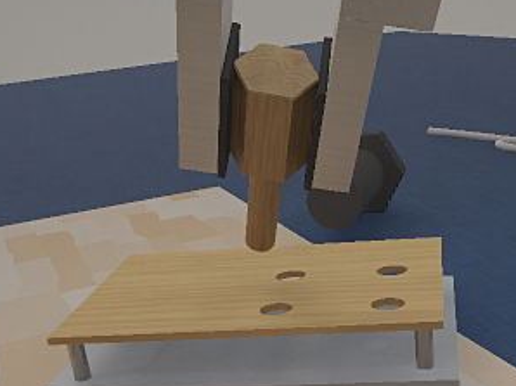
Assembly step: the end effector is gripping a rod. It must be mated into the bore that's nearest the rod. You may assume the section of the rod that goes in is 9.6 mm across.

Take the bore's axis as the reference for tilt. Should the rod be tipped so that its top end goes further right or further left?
left
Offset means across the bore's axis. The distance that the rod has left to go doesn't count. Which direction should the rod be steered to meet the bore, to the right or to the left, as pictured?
It should be steered to the right.
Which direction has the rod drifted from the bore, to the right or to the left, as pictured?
It has drifted to the left.
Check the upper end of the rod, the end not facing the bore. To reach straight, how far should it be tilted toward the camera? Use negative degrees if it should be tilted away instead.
-33°
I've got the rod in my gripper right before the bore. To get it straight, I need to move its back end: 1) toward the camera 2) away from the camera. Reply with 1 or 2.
2
